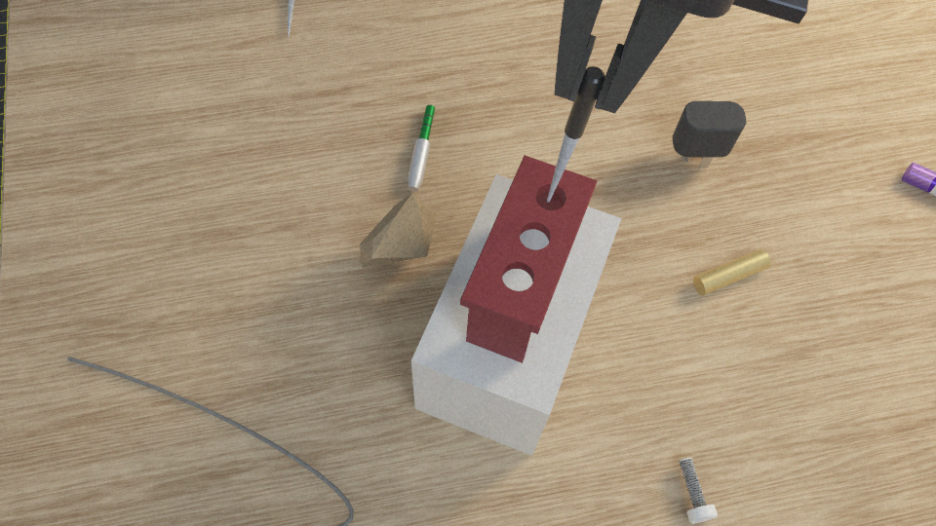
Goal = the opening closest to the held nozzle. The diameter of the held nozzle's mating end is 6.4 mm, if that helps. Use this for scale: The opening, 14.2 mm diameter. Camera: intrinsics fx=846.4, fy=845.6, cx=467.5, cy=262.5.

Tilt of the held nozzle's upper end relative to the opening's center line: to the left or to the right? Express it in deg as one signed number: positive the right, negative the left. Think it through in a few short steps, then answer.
Tip at (548, 201)
50 mm back along its center line: (571, 137)
If it were straight, that would be at (562, 137)
The difference has a component of 8.3 px to the right
At about 2.52 px/mm, that's 8.3 / 2.52 = 3.3 mm
Its upper end leans asin(3.3 / 50) = 4° that way, so its tip points to the left
Answer: +4
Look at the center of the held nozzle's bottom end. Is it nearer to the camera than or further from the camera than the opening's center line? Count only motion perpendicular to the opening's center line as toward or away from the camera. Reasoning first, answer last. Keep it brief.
Tip at (548, 201), opening at (551, 197)
Gap along the axis ≈ 7.9 mm
Pushed straight in, it lands at (546, 209)
Its miss has a component of 13.2 px nearer to the camera
Scale that way ≈ 1.87 px/mm
Offset = 13.2 / 1.87 = 7.1 mm
Answer: Nearer
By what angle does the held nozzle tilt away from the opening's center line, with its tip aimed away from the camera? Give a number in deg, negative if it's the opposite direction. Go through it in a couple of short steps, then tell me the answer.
If it were straight, the held nozzle would be seen about 31° from end-on
It's seen about 32° from end-on
Its upper end leans 32 - 31 = 1° further from the camera, so its tip points nearer to the camera
Answer: -1
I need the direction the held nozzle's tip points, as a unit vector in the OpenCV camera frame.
[-0.10, 0.44, 0.89]
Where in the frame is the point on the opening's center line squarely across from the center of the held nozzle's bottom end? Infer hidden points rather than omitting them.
(553, 188)
